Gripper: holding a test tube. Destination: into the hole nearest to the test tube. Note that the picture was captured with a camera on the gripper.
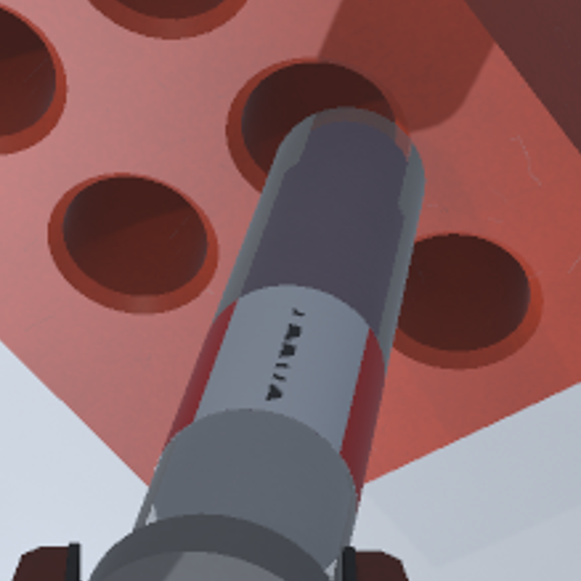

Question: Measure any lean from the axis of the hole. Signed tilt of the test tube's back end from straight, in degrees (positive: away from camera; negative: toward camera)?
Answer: -13°

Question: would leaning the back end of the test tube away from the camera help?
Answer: yes

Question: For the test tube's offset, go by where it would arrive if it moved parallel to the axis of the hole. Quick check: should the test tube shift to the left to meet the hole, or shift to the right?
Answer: It should shift to the left.

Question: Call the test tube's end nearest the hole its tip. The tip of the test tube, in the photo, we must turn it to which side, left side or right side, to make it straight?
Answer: left

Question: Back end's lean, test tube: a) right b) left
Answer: b

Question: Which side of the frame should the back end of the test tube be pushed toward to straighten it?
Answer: Right

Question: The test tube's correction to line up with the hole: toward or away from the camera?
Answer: Away
